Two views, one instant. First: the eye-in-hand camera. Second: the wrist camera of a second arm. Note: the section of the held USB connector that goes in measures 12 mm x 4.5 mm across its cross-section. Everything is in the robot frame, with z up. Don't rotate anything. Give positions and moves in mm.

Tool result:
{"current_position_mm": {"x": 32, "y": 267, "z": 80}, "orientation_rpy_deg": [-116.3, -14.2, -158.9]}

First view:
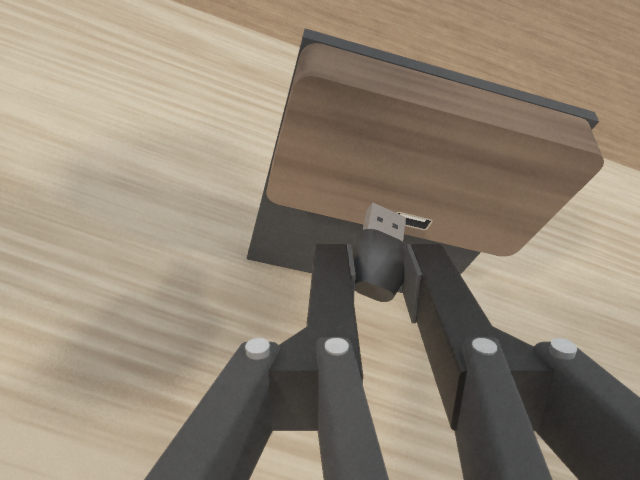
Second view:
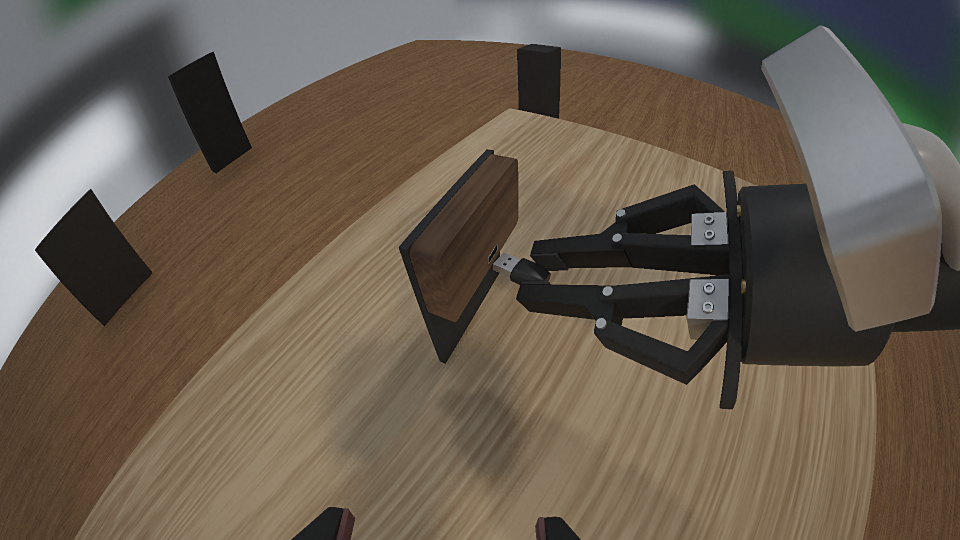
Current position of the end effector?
{"x": 32, "y": 267, "z": 80}
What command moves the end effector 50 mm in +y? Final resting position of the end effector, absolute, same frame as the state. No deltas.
{"x": 32, "y": 317, "z": 80}
